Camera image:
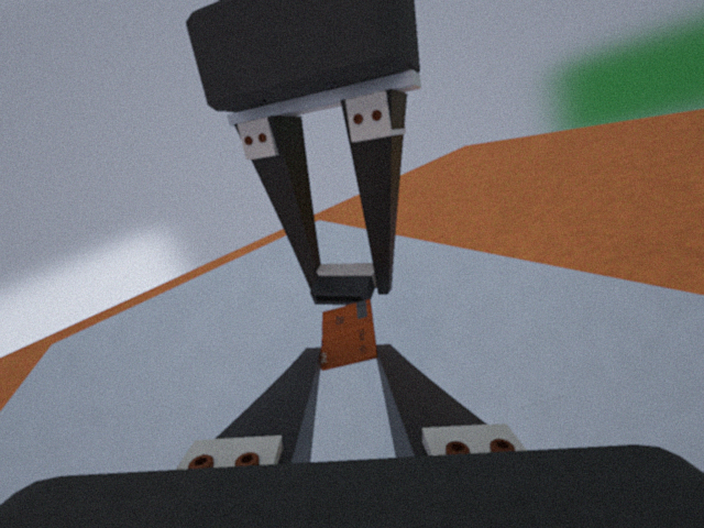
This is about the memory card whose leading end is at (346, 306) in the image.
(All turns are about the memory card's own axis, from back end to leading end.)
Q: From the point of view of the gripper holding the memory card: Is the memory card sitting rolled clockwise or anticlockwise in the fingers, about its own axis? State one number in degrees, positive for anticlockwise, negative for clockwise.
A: 17
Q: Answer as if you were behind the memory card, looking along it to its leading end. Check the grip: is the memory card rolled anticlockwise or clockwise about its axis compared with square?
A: anticlockwise
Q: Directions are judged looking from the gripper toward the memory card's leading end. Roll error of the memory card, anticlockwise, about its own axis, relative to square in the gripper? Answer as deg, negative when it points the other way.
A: 17
